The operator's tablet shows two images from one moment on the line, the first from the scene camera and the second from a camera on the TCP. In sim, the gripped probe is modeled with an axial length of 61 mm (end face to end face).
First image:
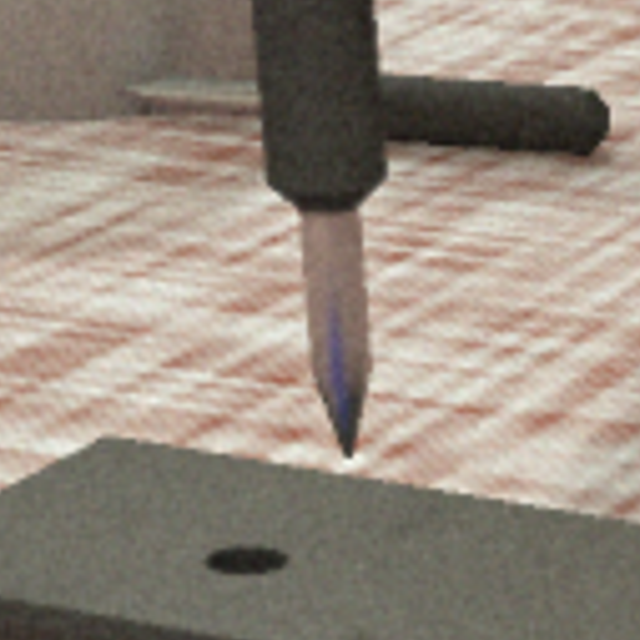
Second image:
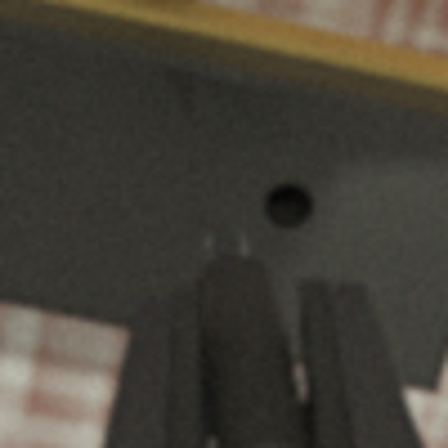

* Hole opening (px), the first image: (246, 560)
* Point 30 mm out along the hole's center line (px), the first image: (234, 147)

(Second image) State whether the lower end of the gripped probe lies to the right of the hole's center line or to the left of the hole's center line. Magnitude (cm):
Left, 0.79 cm
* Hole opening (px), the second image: (288, 205)

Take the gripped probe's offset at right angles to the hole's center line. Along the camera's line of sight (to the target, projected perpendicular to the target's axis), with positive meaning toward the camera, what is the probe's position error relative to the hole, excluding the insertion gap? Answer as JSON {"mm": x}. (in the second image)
{"mm": 2.2}
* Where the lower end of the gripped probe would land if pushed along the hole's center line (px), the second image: (221, 194)
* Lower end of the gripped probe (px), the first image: (348, 456)
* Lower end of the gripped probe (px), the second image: (222, 221)
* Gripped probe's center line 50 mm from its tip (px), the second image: (261, 437)
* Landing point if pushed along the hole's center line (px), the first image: (351, 576)

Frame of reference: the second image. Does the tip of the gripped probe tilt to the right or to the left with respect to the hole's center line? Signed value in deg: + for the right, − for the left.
-3

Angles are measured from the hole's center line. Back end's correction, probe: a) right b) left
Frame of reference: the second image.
b
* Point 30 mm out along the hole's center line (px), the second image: (303, 311)
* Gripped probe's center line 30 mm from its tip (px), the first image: (315, 30)
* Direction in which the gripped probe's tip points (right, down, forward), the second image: [-0.04, -0.39, 0.92]

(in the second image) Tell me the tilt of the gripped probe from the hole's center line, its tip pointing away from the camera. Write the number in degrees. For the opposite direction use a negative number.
0

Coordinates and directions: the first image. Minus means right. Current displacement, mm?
-7.3 mm
